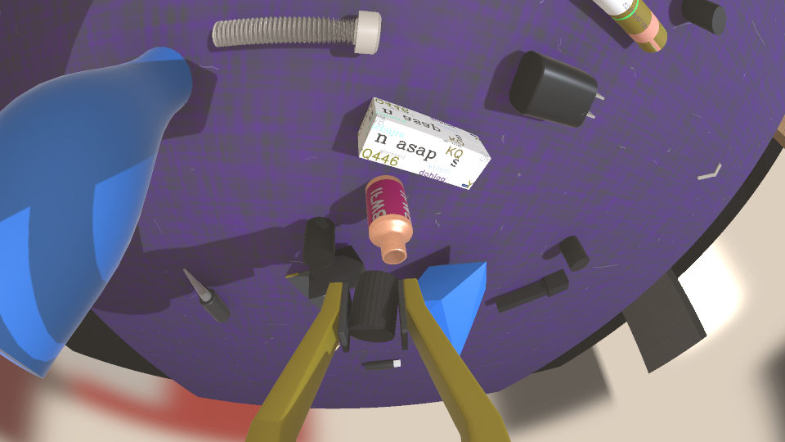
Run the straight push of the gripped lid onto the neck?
Not yet. Swing the gripped lid's back end 13° right, pivoting on its leading end. Move the gripped lid 9.1 mm right. Then slide it straight on.

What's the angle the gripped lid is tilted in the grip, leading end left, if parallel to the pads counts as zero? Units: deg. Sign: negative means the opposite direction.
-9
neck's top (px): (394, 257)
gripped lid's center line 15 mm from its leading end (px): (374, 311)
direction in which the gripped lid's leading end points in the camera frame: [0.10, -0.74, 0.67]
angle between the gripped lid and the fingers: 16°
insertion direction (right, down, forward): [-0.11, -0.72, 0.69]
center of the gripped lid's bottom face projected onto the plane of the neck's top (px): (376, 259)
